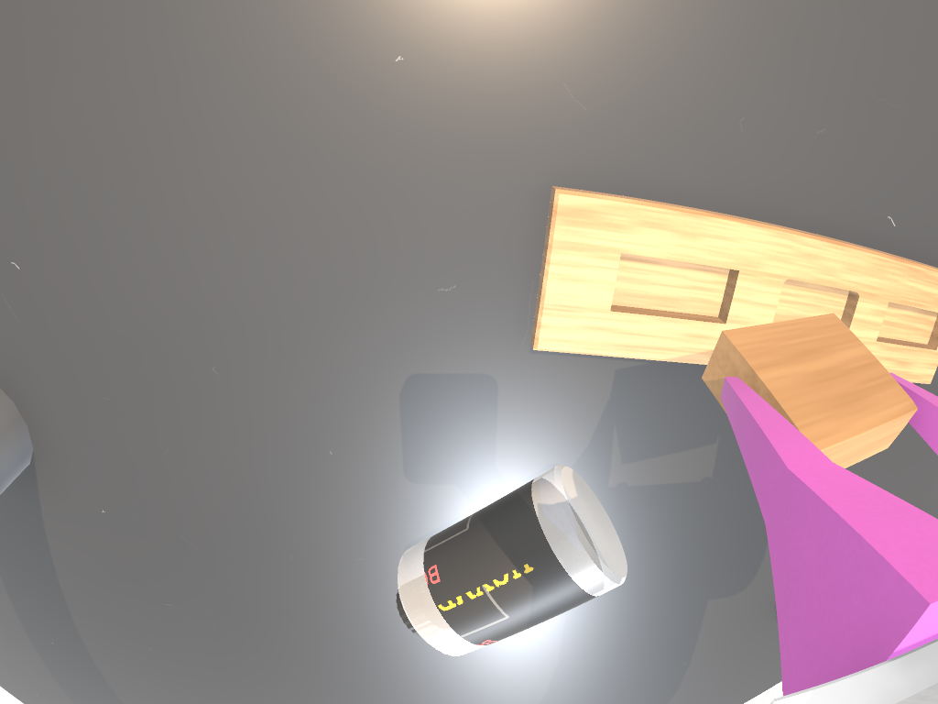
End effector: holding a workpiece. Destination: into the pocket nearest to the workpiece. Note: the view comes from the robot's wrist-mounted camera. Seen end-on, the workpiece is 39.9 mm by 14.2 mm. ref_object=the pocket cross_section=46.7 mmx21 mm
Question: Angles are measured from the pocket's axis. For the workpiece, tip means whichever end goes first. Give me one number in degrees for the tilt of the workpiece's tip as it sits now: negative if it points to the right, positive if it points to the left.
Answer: +14°
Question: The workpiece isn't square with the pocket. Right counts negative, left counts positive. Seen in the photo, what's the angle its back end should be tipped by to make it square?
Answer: 14°
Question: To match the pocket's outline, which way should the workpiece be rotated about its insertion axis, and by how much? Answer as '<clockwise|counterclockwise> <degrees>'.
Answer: clockwise 5
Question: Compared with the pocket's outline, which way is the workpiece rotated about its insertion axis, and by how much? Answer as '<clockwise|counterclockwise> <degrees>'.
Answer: counterclockwise 5
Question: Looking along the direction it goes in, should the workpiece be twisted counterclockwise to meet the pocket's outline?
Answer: No.
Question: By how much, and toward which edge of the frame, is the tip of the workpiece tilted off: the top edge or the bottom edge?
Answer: 18° toward the top edge
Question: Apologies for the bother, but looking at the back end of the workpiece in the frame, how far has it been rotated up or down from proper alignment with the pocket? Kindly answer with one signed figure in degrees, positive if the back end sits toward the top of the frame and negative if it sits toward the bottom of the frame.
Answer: -18°
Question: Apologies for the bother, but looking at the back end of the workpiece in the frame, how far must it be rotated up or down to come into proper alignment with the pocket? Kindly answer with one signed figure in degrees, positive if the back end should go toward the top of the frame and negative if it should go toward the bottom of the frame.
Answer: +18°
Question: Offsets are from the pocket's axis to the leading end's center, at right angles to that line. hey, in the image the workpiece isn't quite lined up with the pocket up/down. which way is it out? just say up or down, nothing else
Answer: up
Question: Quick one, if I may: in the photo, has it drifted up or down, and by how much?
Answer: Up, 7.9 mm
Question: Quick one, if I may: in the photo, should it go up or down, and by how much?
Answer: Down, 7.9 mm
